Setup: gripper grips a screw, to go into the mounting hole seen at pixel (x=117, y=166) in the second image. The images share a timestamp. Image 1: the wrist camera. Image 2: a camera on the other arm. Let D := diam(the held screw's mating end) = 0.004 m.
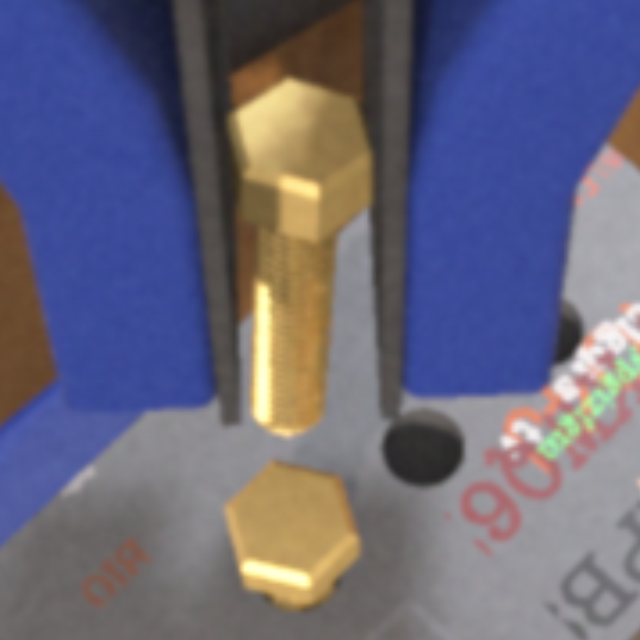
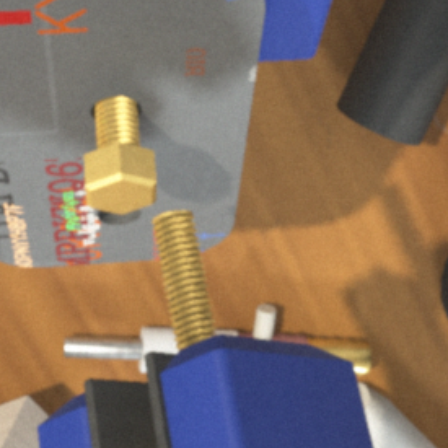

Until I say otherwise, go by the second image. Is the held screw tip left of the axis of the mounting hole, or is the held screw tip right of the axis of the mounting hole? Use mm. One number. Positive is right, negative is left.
4.9
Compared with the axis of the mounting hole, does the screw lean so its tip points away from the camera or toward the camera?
Toward
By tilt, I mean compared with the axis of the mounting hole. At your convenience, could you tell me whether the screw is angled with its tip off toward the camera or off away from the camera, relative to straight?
Toward
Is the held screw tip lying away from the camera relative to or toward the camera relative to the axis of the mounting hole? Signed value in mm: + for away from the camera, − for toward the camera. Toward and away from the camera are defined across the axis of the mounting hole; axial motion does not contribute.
-5.4
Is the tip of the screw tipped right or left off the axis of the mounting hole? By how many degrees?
Left, 6 degrees
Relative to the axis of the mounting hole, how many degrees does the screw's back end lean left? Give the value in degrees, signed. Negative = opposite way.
-6
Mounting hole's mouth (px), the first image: (423, 447)
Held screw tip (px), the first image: (287, 405)
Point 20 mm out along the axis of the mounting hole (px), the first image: (426, 312)
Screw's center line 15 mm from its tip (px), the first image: (297, 231)
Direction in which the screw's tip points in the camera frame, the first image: [-0.12, 0.56, 0.82]
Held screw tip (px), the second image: (172, 216)
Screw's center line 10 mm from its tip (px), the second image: (193, 323)
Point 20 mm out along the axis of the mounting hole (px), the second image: (129, 356)
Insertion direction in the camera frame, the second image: [-0.09, -0.81, 0.59]
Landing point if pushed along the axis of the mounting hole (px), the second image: (164, 133)
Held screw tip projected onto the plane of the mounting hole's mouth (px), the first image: (295, 461)
